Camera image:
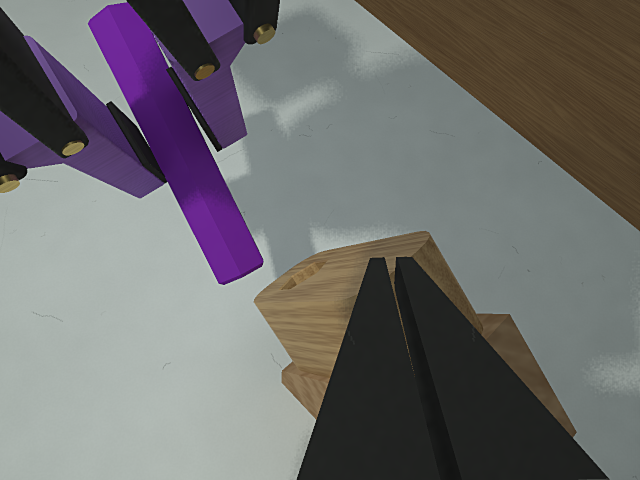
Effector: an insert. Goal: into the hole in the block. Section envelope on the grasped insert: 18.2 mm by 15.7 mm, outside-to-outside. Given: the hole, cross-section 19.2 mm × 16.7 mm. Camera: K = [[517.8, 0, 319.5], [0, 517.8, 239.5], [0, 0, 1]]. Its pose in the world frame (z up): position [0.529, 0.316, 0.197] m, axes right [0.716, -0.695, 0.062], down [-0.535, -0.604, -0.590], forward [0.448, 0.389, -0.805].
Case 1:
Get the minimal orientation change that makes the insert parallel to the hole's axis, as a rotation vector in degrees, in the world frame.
[0, -4, 6]

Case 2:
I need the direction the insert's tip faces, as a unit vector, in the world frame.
[-0.13, -0.80, -0.59]

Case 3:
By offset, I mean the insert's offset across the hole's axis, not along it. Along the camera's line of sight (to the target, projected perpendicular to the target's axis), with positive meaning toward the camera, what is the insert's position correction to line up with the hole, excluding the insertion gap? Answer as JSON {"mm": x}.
{"mm": -4.2}

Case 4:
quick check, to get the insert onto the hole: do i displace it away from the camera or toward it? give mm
away from the camera, 4.2 mm

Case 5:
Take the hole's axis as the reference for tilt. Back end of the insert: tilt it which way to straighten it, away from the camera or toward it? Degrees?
Toward the camera, 2°

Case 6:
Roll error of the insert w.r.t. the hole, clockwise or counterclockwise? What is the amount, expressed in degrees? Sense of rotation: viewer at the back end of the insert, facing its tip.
clockwise, 23°

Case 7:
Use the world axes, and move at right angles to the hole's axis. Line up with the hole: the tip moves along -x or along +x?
+x

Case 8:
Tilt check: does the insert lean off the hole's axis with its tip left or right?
left
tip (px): (243, 274)
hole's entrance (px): (303, 274)
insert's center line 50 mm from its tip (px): (173, 133)
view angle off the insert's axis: 84°
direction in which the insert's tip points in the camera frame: [0.43, 0.90, 0.11]
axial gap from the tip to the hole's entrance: 11.9 mm
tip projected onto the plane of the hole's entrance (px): (263, 304)
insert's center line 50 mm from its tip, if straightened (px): (155, 141)
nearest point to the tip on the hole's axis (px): (284, 245)
